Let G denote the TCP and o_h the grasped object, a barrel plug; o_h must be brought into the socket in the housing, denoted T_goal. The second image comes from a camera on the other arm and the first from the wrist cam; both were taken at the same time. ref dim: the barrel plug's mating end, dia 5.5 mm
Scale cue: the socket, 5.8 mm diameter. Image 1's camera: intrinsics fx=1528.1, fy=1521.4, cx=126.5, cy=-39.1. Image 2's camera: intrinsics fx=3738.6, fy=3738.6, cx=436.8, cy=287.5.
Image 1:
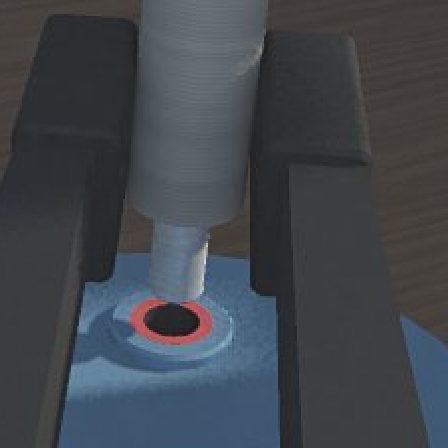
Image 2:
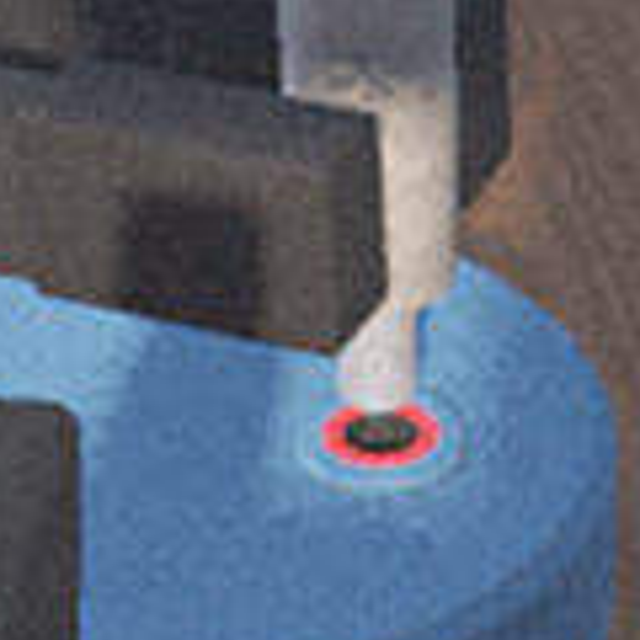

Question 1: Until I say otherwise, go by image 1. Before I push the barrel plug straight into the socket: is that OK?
Yes. It's lined up and straight, so push it straight in.
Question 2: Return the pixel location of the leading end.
(174, 294)
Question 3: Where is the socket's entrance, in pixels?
(171, 320)
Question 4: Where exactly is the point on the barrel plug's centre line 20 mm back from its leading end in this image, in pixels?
(193, 113)
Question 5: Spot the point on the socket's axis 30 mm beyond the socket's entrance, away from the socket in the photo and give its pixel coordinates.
(190, 47)
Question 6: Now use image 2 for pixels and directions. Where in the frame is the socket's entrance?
(380, 433)
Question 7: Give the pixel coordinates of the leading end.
(378, 396)
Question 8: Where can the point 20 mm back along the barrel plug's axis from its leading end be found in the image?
(371, 158)
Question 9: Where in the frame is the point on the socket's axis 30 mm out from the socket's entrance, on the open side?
(374, 65)
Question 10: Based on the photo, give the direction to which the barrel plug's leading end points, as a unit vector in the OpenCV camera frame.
[0.02, 0.83, 0.56]
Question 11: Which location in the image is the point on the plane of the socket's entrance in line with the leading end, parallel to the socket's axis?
(379, 433)
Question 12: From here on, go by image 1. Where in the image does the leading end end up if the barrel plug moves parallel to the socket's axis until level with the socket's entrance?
(172, 321)
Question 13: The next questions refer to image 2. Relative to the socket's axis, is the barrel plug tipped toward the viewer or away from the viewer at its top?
toward
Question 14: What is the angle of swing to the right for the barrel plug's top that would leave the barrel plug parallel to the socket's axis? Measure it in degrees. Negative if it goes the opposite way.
+1
